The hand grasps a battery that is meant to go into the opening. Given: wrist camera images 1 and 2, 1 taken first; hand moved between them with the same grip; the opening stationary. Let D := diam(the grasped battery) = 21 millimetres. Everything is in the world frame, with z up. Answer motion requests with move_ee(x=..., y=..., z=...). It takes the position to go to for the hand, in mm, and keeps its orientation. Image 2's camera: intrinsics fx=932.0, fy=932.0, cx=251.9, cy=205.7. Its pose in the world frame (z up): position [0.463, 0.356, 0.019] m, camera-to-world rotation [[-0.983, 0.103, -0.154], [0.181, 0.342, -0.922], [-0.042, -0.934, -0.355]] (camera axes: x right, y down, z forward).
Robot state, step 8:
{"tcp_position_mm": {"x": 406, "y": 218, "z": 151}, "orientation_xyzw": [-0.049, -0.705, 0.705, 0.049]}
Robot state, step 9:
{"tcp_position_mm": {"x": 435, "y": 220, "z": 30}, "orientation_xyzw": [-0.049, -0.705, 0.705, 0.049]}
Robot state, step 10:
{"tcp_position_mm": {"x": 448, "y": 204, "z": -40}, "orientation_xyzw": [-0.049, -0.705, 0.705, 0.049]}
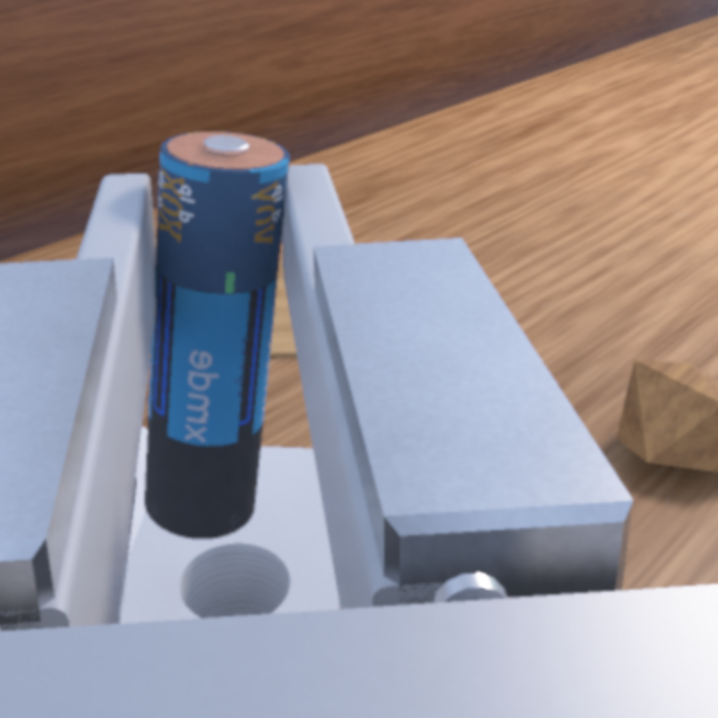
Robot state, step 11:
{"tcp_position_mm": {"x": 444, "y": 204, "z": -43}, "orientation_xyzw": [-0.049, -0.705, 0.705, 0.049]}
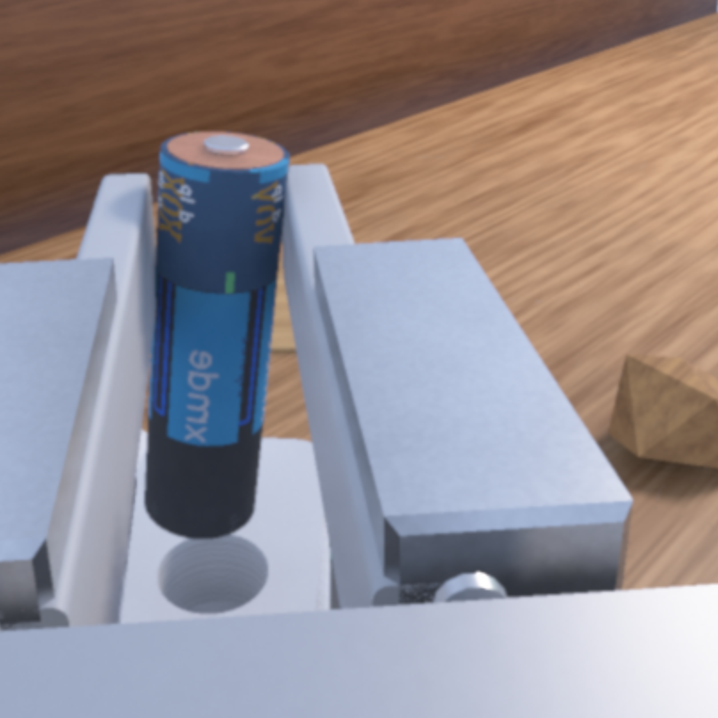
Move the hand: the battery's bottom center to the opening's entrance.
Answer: move_ee(x=442, y=200, z=-63)
